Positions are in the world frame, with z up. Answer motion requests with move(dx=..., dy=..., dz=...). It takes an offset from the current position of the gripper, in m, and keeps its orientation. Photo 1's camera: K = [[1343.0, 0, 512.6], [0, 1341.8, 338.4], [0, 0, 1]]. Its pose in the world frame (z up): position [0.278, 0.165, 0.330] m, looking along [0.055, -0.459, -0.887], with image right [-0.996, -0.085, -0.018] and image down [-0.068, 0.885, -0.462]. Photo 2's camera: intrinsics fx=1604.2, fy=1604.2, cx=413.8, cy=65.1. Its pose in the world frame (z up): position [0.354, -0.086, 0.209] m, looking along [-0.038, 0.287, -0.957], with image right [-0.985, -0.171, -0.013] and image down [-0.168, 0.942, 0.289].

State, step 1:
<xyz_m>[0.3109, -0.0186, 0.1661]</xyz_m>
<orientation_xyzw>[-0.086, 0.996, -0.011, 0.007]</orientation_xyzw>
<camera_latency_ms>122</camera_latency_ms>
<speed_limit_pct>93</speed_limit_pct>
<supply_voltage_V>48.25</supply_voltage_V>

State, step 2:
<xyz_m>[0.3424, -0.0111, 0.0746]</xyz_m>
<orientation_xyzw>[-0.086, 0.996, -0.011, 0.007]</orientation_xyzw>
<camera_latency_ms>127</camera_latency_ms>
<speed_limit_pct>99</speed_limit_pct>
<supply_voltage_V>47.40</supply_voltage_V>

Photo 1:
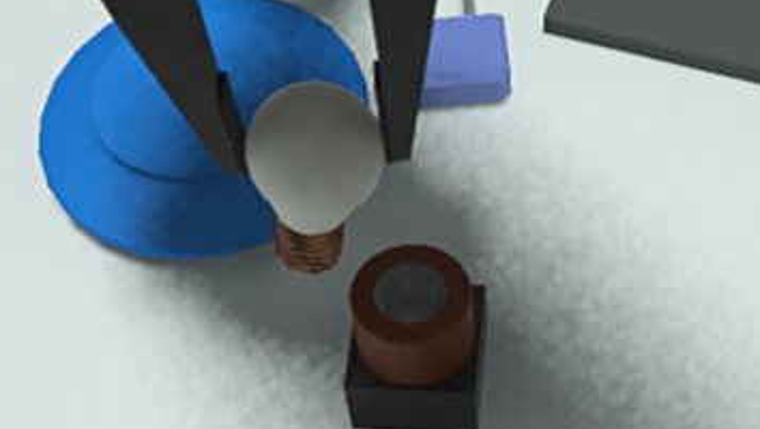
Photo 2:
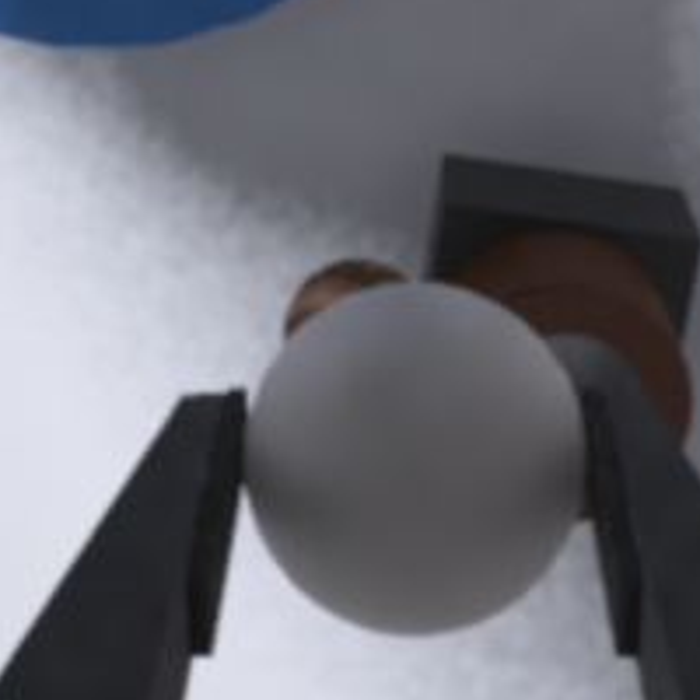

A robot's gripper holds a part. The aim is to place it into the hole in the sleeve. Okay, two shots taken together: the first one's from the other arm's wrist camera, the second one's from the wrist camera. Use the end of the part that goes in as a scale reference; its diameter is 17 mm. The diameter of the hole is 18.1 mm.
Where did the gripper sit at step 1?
[0.3109, -0.0186, 0.1661]
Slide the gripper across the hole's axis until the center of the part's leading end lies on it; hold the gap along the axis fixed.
move(dx=-0.0263, dy=0.0075, dz=0.0007)
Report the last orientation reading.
[-0.086, 0.996, -0.011, 0.007]
